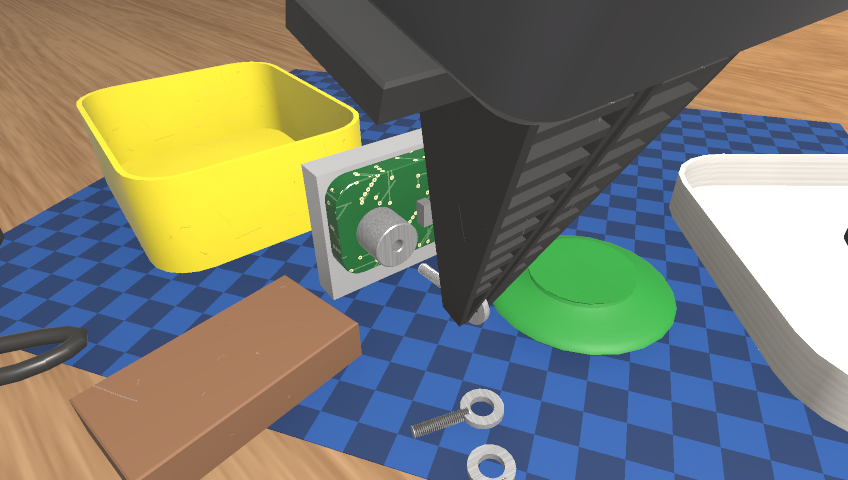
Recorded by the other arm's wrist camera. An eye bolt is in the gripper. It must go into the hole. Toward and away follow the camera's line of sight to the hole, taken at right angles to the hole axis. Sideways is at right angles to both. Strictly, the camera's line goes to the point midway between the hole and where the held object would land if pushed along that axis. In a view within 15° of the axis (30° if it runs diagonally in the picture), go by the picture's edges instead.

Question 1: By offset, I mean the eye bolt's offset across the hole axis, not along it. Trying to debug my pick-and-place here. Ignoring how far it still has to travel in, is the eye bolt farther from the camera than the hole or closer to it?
Farther

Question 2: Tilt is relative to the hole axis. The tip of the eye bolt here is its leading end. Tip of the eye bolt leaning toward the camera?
Yes

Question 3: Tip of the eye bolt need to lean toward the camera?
No
